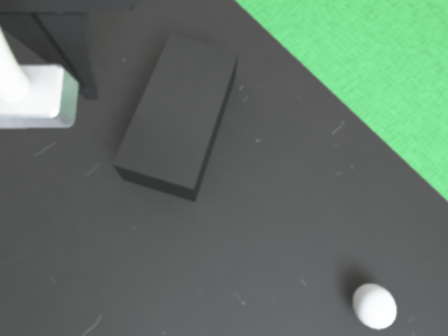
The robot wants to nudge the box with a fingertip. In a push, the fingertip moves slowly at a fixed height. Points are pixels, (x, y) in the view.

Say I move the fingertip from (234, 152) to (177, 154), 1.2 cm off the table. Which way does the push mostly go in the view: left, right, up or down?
left

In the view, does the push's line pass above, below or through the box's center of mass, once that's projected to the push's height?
Below it

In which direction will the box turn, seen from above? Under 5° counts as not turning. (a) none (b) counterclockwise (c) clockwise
c
